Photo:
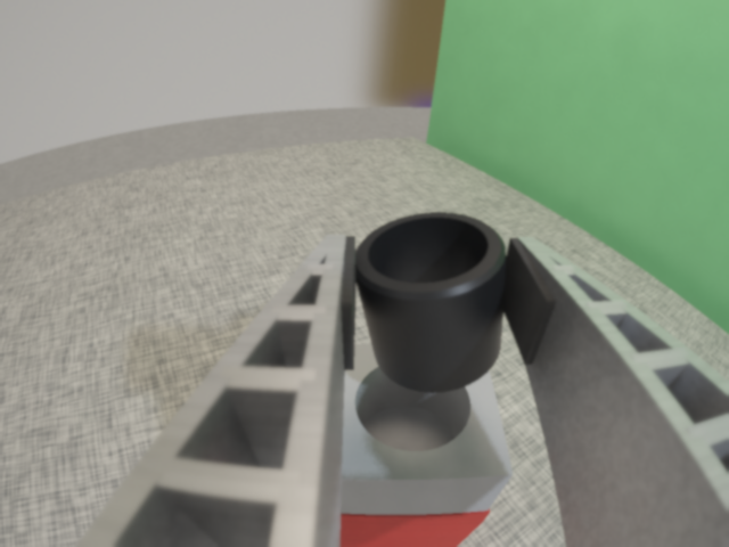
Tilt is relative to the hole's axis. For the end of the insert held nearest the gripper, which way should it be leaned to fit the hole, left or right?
right
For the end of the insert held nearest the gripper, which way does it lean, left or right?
left
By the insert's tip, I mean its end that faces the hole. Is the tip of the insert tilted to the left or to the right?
The tip is tilted to the right.
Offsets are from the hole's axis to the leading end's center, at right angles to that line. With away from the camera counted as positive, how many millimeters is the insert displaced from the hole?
2.8 mm
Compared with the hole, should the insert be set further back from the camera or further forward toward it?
Further forward
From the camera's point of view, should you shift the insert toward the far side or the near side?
The near side
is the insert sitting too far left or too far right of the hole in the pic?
too far right
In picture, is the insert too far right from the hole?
Yes
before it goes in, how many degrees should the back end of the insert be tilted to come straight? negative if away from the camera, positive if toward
-3°
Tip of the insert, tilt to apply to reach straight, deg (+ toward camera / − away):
3°
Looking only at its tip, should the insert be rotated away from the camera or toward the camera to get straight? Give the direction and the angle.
Toward the camera, 3°
